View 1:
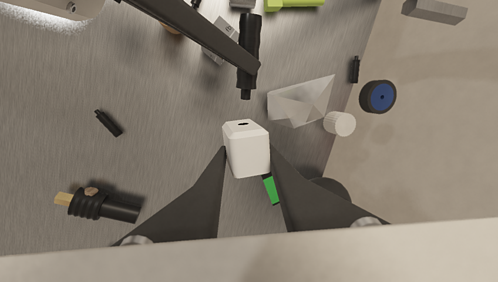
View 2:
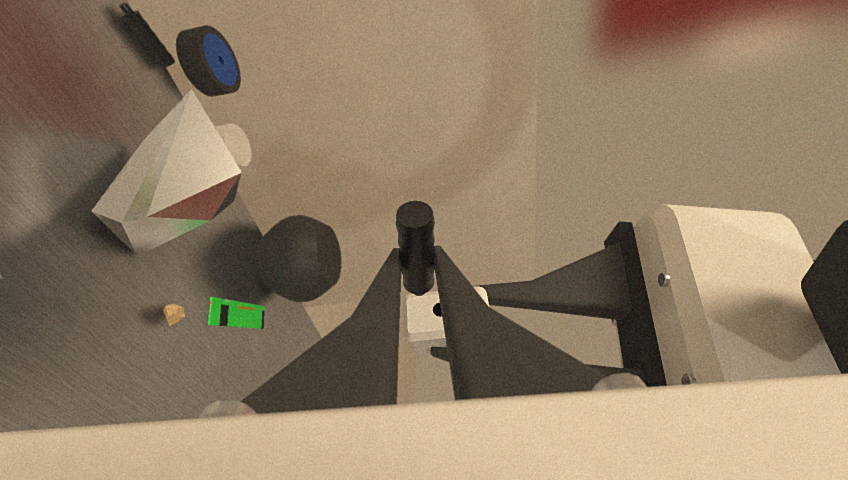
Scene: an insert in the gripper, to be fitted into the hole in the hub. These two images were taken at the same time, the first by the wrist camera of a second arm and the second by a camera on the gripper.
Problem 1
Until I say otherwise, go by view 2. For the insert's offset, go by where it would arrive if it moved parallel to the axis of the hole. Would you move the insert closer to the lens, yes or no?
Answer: Yes
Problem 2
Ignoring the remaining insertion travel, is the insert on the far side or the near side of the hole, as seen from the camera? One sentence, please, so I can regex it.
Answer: It is on the far side.
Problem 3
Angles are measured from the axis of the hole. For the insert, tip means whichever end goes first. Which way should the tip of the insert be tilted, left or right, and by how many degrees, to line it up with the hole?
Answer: Right, 9 degrees
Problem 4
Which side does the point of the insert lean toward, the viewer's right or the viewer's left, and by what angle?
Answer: The viewer's left, 9°
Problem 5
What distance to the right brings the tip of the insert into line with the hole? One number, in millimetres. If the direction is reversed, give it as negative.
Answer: +4.6
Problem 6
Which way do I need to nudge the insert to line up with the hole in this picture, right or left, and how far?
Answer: Right, 4.6 mm
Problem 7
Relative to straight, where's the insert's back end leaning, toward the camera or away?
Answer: It's leaning away from the camera.
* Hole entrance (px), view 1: (243, 123)
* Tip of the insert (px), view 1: (245, 99)
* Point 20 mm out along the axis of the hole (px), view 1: (239, 81)
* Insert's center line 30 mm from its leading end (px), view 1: (249, 32)
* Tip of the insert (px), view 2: (419, 289)
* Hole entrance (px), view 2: (440, 309)
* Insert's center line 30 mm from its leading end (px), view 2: (415, 231)
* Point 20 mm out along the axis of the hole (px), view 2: (433, 286)
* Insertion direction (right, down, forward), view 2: [0.15, 0.52, 0.84]
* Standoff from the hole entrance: 11.4 mm
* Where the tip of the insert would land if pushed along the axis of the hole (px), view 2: (424, 302)
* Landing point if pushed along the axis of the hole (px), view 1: (247, 121)
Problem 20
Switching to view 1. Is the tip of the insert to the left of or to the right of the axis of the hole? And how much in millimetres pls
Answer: Right, 2.2 mm
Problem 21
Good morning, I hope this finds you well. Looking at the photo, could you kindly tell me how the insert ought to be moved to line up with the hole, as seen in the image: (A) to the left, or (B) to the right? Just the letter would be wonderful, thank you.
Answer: A
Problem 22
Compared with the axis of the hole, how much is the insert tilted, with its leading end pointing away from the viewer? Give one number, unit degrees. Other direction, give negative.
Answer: +6
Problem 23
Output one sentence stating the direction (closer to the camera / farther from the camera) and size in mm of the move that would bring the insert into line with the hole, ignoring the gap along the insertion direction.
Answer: Move it 6.1 mm closer to the camera.
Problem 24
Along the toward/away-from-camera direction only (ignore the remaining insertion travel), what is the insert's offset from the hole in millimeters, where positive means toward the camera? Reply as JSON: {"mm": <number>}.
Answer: {"mm": -6.1}
